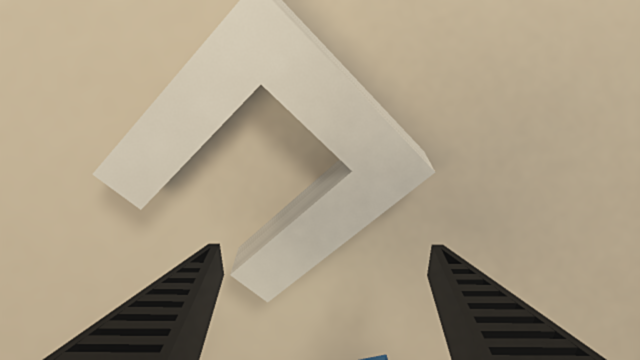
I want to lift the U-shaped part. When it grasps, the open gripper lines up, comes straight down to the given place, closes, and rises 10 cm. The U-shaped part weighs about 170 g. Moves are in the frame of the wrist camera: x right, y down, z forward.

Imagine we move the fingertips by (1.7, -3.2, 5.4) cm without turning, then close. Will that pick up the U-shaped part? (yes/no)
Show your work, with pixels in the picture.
Open fingertips: (280, 176) and (434, 176)
Their height above the table: 0.6 cm
Way in: clear.
The fingers overlap it by 1.9 cm from their tips.
Width at the pads: 5.2 cm
Once gripped, the pads press on it head-on.
Weight: about 170 g
Center of mass: (277, 150), 4.7 cm horizontally from the middle of where it's gripped
The pads can hold that.
Answer: yes
